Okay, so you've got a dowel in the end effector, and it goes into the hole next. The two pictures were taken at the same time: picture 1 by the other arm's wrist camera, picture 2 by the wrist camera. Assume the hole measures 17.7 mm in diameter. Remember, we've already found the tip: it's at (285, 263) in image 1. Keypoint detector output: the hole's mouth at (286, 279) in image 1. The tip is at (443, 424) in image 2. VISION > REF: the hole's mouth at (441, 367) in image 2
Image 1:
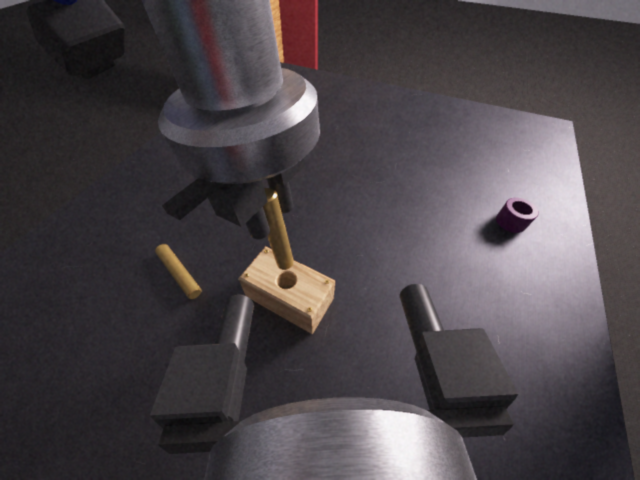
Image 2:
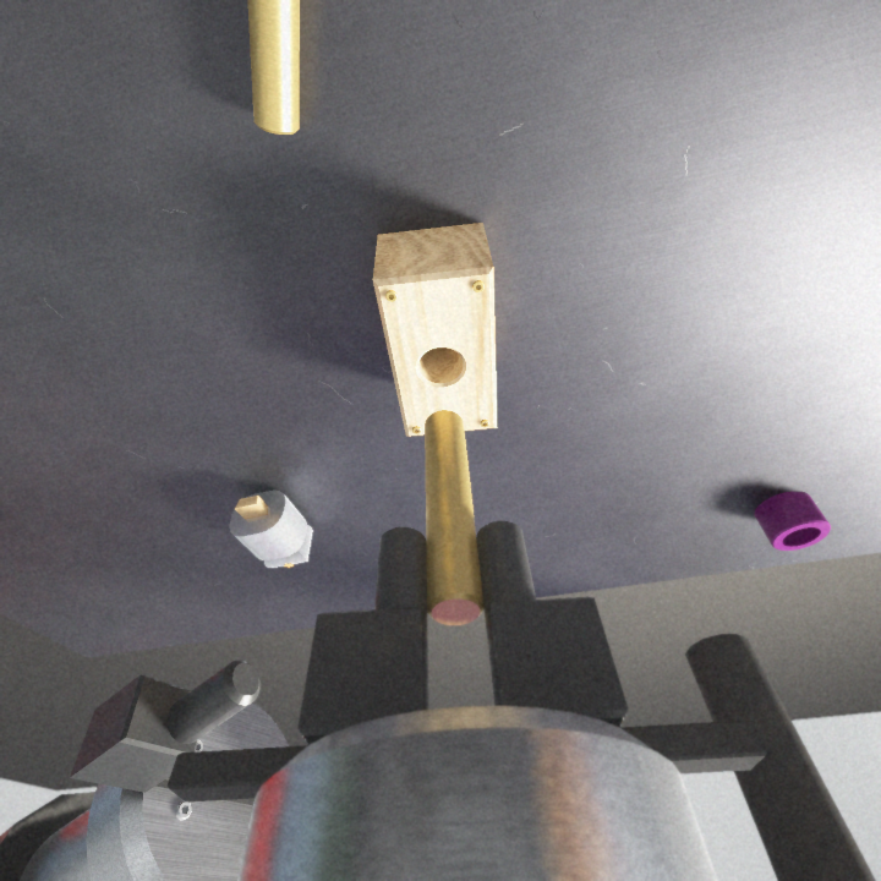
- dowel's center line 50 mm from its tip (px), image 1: (272, 220)
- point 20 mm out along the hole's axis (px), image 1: (284, 268)
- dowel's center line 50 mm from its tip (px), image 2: (451, 535)
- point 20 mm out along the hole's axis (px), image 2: (443, 401)
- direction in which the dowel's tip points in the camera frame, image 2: [-0.03, -0.64, 0.77]
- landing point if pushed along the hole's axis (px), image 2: (440, 372)
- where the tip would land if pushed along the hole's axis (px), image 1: (288, 281)

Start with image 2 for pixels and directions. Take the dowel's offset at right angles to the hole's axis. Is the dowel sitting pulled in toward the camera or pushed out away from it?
Pushed out away from the camera, 2.2 mm.

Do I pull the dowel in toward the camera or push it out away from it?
Pull it in toward the camera, 2.2 mm.

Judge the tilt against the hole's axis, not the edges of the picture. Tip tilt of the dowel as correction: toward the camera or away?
As correction, the tip should be tilted 6° toward the camera.

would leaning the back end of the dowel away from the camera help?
yes

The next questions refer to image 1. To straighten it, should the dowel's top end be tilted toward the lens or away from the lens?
Toward the lens, 4 degrees.

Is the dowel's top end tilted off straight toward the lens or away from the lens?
Away from the lens, 4 degrees.
